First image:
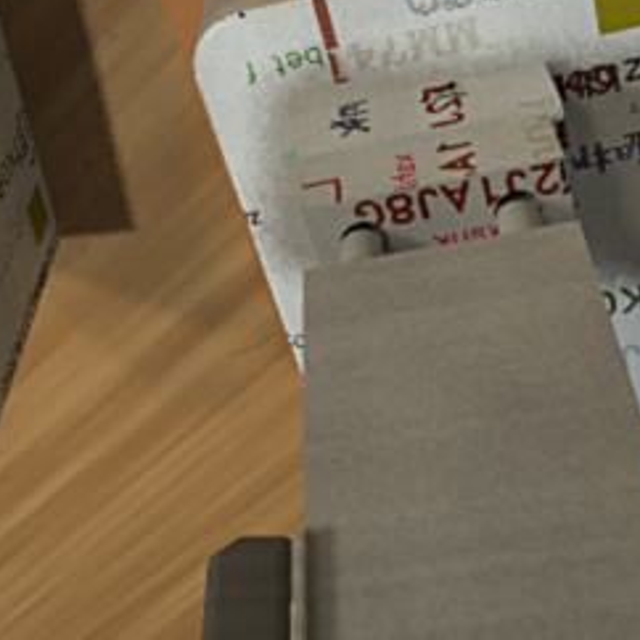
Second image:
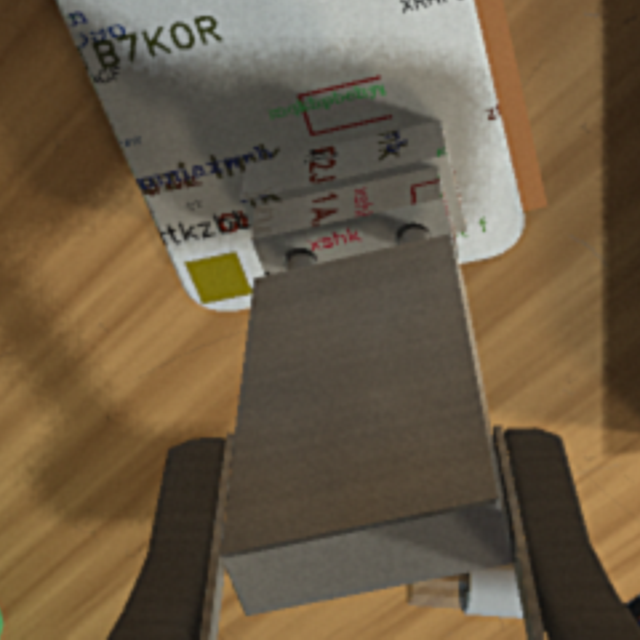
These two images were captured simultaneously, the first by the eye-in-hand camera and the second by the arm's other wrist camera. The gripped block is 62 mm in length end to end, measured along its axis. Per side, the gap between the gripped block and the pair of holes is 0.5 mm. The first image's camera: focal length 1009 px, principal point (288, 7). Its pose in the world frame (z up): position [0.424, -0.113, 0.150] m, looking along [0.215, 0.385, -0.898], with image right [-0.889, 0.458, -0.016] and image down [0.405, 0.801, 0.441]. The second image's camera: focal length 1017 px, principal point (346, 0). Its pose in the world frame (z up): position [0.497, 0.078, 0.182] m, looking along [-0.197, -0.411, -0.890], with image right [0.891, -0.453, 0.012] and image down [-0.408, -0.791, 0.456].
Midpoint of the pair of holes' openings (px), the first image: (441, 224)
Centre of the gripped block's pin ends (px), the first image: (438, 227)
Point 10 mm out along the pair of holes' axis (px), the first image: (451, 276)
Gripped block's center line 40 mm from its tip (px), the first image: (485, 522)
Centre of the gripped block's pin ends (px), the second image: (358, 251)
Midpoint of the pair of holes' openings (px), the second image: (355, 249)
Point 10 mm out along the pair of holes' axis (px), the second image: (357, 289)
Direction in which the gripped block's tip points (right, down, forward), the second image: [-0.01, -0.36, 0.93]
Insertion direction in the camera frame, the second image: [-0.01, -0.46, 0.89]
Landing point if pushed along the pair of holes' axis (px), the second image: (358, 249)
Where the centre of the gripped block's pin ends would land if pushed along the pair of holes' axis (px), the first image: (437, 224)
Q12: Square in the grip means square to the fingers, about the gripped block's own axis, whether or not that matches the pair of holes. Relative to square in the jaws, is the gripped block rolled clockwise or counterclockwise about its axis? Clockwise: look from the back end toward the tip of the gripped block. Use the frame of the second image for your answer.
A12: Counterclockwise
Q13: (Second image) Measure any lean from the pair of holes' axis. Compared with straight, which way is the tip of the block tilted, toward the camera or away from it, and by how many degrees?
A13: Away from the camera, 5.9°
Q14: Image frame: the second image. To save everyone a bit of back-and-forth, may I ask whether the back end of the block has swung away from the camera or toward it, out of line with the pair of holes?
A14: Toward
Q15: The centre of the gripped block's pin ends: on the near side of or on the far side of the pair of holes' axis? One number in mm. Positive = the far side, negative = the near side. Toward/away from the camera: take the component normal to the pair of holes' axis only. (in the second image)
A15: 0.1
